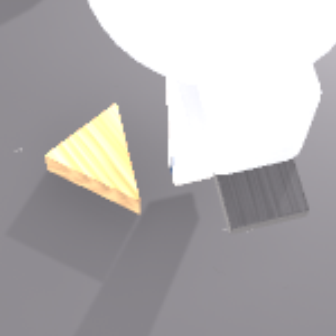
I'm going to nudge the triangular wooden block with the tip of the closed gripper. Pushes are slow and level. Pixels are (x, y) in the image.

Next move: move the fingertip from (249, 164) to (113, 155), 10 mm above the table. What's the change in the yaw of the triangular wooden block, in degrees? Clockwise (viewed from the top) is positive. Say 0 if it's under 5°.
0
